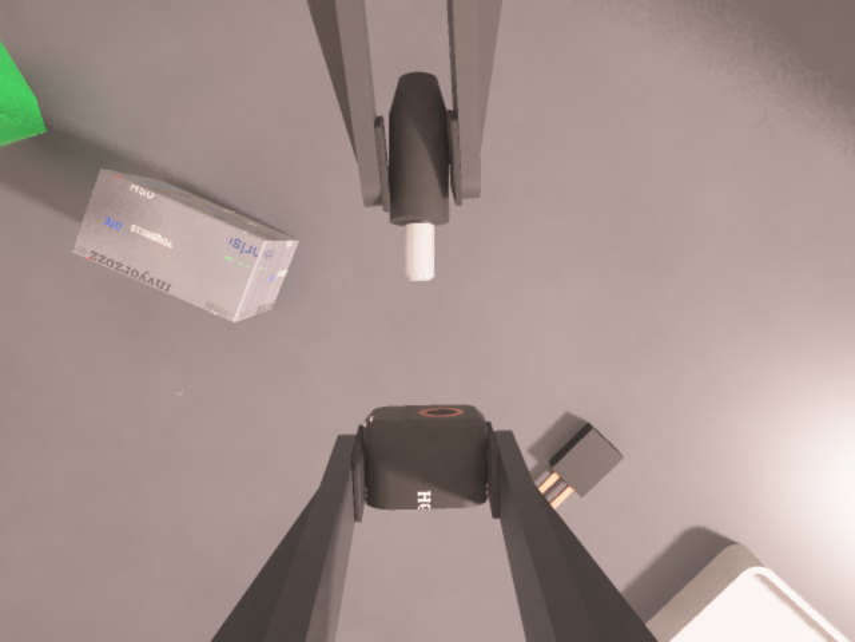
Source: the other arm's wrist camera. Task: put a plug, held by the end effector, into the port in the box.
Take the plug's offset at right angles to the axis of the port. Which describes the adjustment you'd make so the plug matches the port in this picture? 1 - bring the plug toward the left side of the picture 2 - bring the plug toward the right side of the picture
2

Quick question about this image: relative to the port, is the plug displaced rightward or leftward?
It's displaced leftward.

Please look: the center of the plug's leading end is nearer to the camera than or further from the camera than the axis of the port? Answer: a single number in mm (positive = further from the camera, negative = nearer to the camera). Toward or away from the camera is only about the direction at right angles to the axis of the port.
-1.3

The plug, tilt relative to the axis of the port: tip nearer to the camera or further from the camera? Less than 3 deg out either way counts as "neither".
Nearer

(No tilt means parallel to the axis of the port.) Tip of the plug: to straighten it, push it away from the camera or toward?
Away

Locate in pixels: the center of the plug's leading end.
(419, 279)

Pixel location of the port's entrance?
(441, 412)

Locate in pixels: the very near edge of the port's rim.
(441, 415)

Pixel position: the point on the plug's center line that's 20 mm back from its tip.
(418, 174)

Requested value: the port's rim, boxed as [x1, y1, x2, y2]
[425, 409, 456, 415]

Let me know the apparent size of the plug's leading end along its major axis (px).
20

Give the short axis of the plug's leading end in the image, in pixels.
2

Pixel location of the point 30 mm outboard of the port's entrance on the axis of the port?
(437, 255)

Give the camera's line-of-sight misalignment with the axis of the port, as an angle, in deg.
79

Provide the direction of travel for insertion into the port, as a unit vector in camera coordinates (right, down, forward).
[0.02, 1.00, 0.05]

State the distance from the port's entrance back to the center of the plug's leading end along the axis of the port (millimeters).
25.4

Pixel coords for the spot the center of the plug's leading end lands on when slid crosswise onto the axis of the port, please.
(438, 279)

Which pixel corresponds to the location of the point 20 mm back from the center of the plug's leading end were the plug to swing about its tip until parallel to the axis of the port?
(417, 172)

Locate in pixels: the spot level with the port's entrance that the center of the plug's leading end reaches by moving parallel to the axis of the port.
(423, 414)

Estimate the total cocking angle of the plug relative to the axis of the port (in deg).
5
